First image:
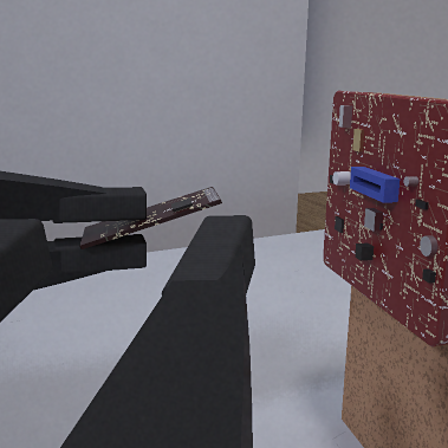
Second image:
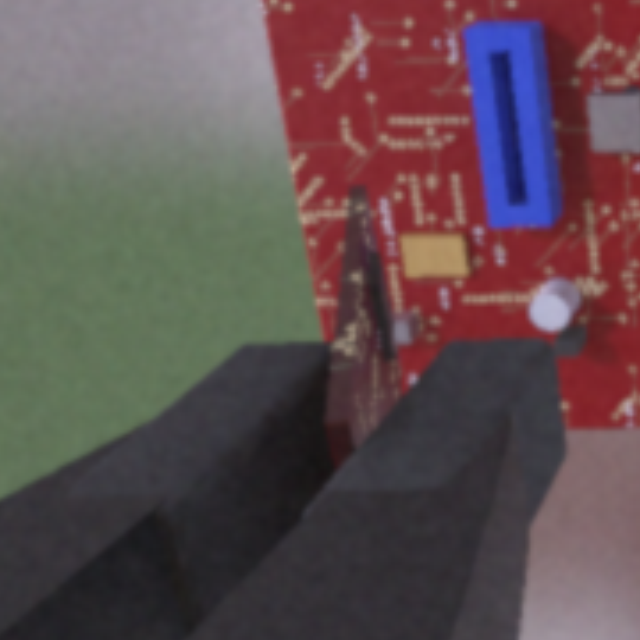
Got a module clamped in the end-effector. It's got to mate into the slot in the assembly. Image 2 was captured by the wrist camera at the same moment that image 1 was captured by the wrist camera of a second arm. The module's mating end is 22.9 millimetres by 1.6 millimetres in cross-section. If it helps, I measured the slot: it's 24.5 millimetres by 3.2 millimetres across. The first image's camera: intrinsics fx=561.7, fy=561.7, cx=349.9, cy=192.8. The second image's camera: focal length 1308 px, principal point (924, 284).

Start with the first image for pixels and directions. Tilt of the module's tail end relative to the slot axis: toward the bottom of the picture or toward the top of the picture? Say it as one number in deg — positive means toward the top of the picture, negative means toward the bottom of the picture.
-17

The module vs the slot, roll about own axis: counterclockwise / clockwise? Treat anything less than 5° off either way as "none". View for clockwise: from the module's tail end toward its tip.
none

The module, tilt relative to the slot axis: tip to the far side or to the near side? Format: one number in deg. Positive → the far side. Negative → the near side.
-10

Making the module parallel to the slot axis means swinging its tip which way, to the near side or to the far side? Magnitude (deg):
10° to the far side

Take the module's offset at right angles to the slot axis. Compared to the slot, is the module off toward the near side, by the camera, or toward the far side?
Toward the far side, 2.3 mm.

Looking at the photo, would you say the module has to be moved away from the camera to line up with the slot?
No
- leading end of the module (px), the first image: (217, 194)
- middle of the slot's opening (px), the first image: (366, 183)
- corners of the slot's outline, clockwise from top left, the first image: (353, 175), (380, 185), (380, 193), (353, 182)
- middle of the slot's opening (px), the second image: (508, 130)
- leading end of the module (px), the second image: (376, 282)
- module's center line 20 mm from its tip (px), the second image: (373, 369)
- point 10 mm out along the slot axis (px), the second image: (489, 146)
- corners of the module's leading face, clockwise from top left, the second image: (349, 185), (365, 183), (402, 373), (387, 375)
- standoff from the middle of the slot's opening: 63.8 mm
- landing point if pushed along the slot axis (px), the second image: (532, 140)
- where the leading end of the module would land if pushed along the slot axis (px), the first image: (364, 190)
